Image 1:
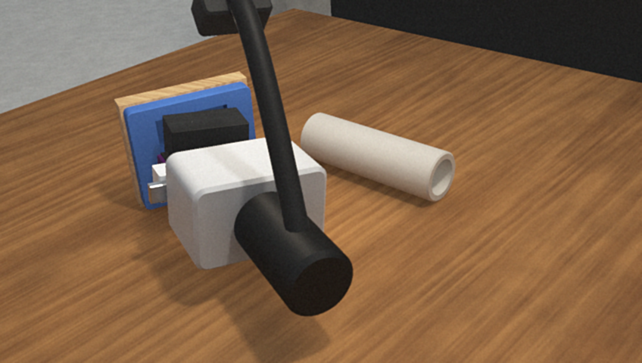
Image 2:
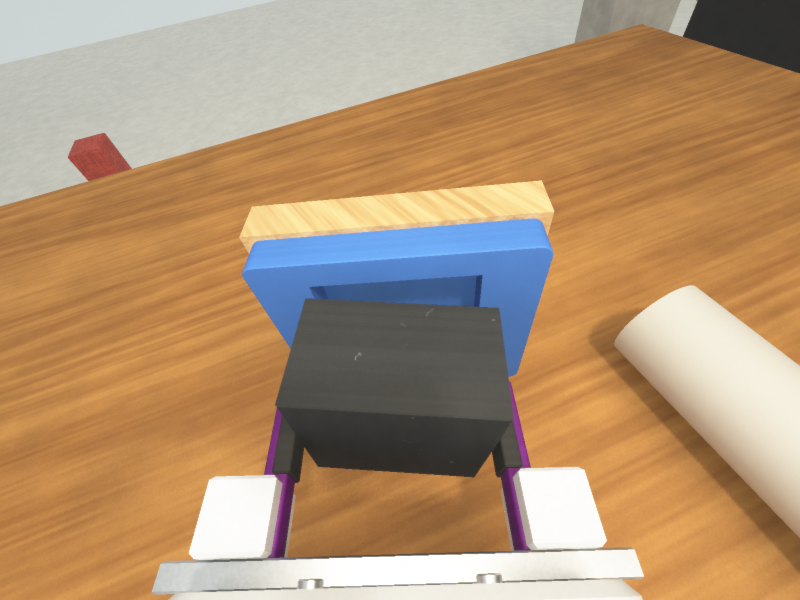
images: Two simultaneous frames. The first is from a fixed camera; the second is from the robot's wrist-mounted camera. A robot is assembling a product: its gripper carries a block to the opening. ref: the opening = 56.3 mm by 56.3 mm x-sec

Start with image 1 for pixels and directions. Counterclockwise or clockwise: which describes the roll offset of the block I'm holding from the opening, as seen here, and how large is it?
Clockwise, 6°.

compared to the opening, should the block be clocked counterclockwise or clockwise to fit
counterclockwise

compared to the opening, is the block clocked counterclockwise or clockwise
clockwise

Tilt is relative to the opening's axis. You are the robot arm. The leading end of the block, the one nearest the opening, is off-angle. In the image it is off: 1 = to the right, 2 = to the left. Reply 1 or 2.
1

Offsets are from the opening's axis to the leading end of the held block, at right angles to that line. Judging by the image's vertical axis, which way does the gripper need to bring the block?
Down
